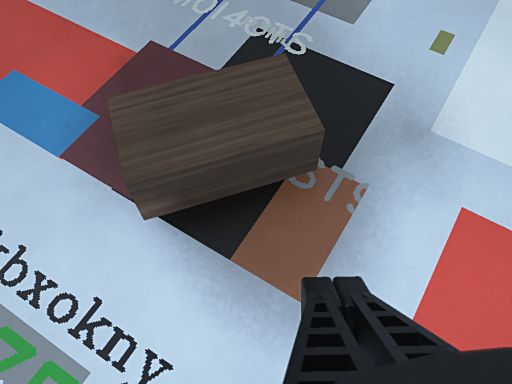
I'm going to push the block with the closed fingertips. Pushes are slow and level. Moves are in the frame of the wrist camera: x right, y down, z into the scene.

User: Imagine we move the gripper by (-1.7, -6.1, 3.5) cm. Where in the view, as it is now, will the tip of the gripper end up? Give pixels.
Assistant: (270, 117)

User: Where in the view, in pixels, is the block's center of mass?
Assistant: (216, 135)

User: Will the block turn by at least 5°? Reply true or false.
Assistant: true

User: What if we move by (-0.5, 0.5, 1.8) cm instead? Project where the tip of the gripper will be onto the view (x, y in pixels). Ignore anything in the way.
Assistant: (306, 299)

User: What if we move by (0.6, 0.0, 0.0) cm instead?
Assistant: (351, 298)

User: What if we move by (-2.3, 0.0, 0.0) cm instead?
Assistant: (254, 298)
